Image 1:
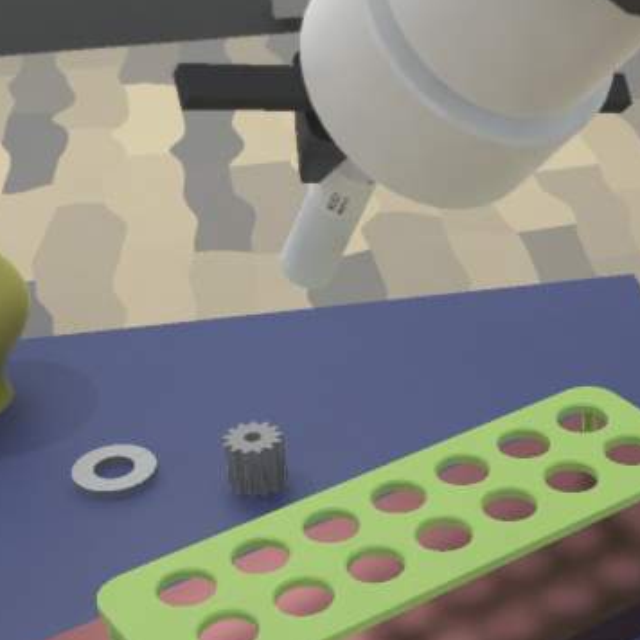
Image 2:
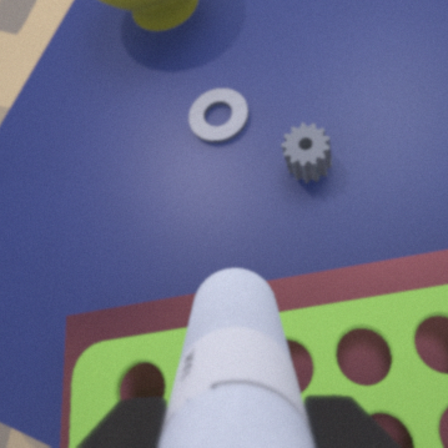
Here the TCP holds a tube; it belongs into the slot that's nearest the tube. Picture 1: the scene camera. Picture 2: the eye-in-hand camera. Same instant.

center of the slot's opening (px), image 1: (331,524)
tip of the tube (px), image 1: (304,269)
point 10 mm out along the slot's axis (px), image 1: (328,499)
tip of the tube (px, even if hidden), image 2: (234,308)
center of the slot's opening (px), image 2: (286,367)
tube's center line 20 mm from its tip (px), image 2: (235,352)
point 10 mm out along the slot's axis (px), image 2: (282,364)
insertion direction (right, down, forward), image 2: [0.21, 0.46, 0.86]
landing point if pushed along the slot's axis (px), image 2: (289,355)
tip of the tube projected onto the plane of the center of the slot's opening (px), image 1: (330,518)

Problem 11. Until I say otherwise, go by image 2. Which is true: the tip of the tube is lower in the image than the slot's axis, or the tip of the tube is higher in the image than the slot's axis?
higher

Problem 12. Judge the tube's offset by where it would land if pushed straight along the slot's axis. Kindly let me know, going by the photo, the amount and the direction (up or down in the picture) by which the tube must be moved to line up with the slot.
Down, 4 mm

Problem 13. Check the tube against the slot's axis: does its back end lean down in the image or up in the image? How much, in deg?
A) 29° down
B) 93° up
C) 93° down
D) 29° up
A

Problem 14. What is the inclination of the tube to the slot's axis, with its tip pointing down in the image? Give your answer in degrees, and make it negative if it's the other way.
-29

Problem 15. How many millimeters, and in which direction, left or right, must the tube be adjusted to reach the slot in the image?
1 mm, left

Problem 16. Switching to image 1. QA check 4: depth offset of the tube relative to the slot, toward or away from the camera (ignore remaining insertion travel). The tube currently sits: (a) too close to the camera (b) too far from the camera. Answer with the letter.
b

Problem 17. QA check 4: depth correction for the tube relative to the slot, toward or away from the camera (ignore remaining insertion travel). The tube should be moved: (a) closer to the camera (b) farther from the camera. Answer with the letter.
a
